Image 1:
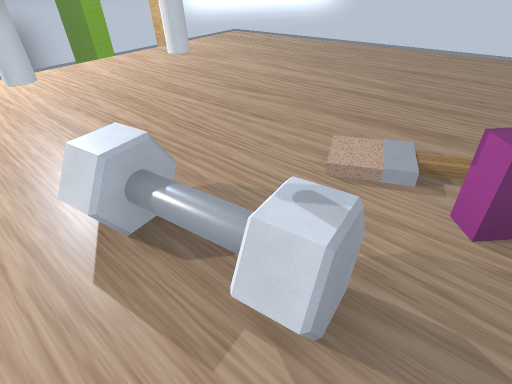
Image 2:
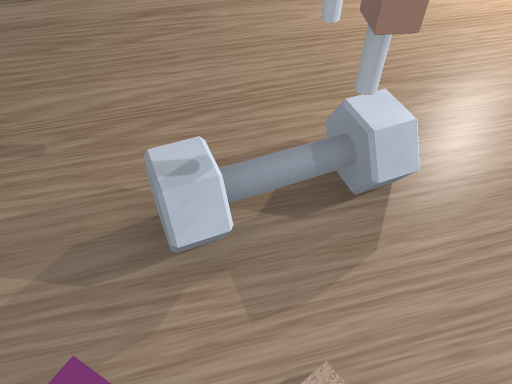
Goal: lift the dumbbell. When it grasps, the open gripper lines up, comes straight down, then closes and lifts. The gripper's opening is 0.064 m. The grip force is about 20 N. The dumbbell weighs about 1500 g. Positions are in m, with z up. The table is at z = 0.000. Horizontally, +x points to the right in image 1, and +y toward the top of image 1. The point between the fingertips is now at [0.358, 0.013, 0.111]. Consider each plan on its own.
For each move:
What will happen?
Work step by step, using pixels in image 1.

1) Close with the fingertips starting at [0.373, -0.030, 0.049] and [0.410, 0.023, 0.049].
Open fingertips: [145, 218] and [228, 162]
Their height above the table: 0.049 m
Way in: clear.
Between the pads: nothing. They close 0.006 m short of it.
Answer: The fingers miss it, and close on air.

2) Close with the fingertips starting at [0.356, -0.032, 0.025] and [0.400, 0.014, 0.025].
Open fingertips: [122, 256] and [215, 201]
Their height above the table: 0.025 m
Way in: clear.
The fingers overlap it by 0.018 m from their tips.
They only catch its edge, so the first finger pushes it aside.
Answer: A finger catches its edge, and pushes it aside.
